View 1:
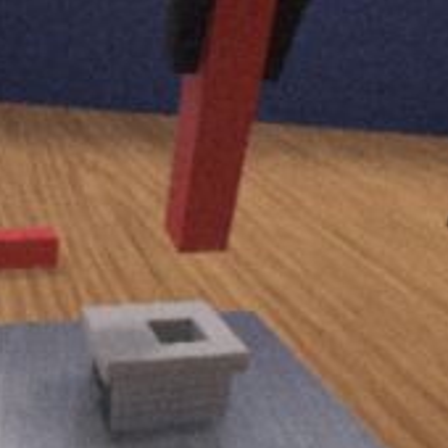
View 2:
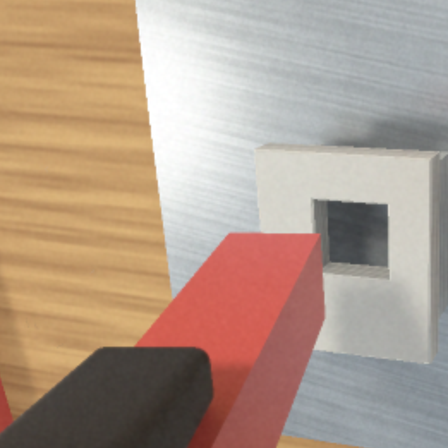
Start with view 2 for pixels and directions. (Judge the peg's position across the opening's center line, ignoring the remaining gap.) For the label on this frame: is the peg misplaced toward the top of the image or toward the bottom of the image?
Top
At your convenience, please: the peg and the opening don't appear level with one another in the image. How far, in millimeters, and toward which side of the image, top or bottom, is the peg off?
Toward the top, 3 mm
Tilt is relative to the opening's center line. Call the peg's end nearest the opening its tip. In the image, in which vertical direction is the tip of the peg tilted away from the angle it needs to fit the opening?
Up
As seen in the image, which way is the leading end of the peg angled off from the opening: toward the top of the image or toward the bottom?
top
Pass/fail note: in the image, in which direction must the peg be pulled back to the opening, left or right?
Right
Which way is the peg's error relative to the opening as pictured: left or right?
Left
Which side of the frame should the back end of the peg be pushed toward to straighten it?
Left
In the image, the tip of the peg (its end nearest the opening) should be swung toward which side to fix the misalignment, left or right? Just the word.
right
